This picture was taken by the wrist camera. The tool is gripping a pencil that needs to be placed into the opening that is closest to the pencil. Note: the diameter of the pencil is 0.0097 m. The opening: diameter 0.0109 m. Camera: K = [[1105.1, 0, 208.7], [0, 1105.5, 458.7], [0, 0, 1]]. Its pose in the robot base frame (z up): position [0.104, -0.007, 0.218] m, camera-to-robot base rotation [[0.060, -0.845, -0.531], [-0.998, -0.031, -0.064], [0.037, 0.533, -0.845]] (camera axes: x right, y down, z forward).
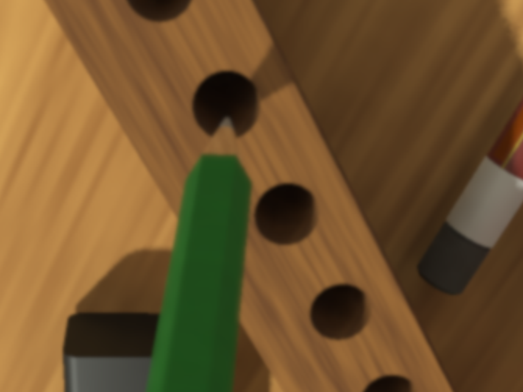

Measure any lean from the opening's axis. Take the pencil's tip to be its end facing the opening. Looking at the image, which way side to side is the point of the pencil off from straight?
Right
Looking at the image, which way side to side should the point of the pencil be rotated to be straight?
Left
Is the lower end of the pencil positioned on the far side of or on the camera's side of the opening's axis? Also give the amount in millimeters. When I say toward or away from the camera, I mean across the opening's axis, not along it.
Far side, 2 mm
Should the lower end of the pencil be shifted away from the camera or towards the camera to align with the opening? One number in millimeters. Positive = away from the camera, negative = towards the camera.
-2
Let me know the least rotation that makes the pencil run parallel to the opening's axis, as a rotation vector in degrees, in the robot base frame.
[6, 11, 0]
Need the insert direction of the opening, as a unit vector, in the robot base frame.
[0.00, 0.00, -1.00]
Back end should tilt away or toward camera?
toward
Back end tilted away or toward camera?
away
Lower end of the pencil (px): (227, 120)
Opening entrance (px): (226, 105)
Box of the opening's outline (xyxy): [192, 70, 260, 139]
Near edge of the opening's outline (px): (219, 70)
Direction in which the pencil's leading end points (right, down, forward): [0.08, -0.67, 0.73]
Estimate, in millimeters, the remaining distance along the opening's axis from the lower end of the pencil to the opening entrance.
Can't tell exactly when looking along the axis: probably 0 to 6 mm. A look from the side would settle it.
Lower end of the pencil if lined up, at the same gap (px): (226, 107)
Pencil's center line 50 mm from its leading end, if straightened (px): (248, 235)
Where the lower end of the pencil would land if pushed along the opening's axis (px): (226, 118)
